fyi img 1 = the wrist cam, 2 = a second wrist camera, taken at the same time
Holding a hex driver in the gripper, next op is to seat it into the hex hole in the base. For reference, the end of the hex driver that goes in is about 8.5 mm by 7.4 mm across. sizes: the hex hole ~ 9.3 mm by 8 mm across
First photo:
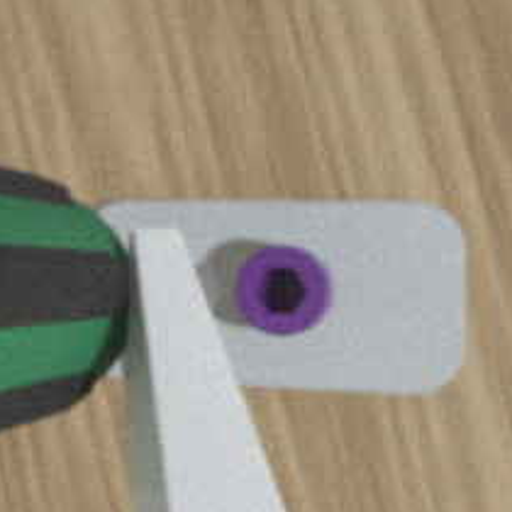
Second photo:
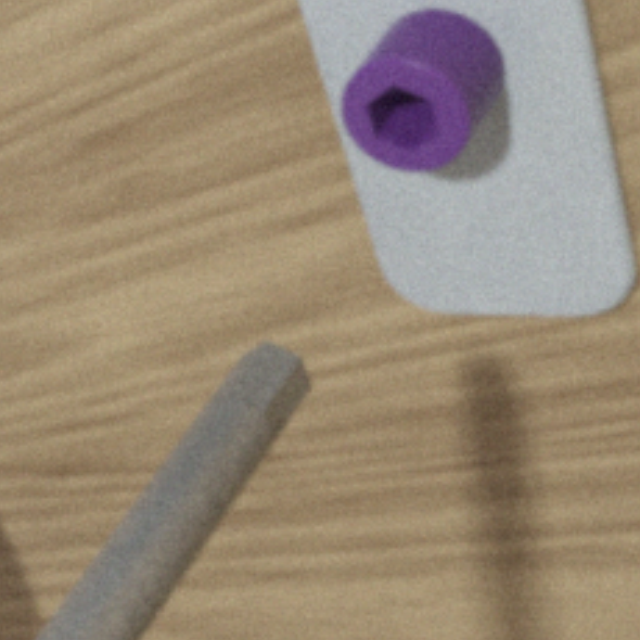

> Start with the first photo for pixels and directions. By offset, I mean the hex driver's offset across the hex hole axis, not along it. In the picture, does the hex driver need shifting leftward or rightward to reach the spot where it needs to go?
It needs shifting rightward.
